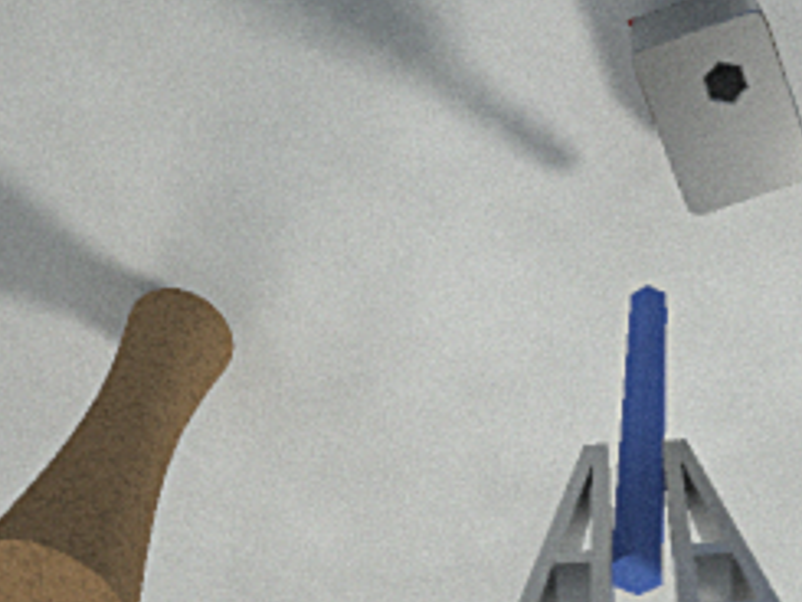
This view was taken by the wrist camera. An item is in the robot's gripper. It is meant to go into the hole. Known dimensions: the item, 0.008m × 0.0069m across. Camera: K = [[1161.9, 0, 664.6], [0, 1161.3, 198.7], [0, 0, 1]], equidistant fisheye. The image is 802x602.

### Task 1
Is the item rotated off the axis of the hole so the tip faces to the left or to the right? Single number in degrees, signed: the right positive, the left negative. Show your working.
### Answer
Tip at (649, 302)
50 mm back along its center line: (642, 448)
If it were straight, that would be at (655, 444)
The difference has a component of 13.5 px to the left
At about 6.37 px/mm, that's 13.5 / 6.37 = 2.1 mm
Its tail end leans asin(2.1 / 50) = 2° that way, so its tip points to the right
Final answer: 2
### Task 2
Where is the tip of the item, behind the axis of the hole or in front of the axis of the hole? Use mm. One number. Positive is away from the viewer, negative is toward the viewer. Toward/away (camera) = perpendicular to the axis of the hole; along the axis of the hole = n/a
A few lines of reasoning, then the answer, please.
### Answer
Tip at (649, 302), hole at (725, 83)
Gap along the axis ≈ 6.4 mm
Pushed straight in, it lands at (648, 288)
Its miss has a component of 193.4 px away from the viewer
Scale that way ≈ 4.84 px/mm
Offset = 193.4 / 4.84 = 40.0 mm
Final answer: 40.0
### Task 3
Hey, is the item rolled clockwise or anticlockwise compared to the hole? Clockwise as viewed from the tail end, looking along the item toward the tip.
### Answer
Clockwise
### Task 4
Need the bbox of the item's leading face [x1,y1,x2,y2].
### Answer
[630, 285, 667, 319]
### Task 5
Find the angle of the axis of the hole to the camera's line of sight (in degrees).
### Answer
16°
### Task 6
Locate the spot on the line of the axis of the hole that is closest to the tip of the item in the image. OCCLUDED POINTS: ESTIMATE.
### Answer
(728, 92)
